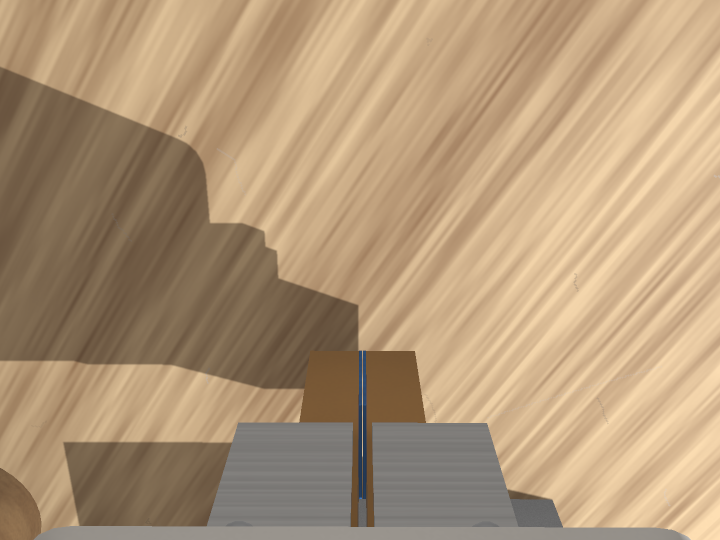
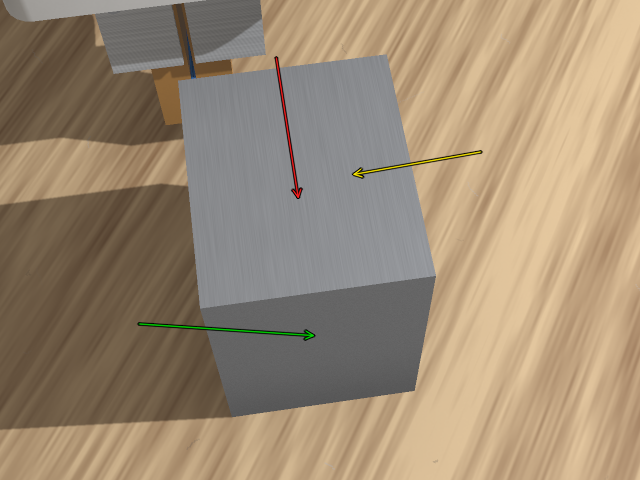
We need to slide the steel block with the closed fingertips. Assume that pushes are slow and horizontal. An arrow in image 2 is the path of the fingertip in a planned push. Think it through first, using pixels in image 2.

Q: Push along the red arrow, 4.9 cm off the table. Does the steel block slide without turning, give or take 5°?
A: Center of mass: (304, 246)
Path: (276, 57) to (298, 197)
The line of the push goes through the center of mass.
That leaves almost no lever to turn it.
Answer: Yes.
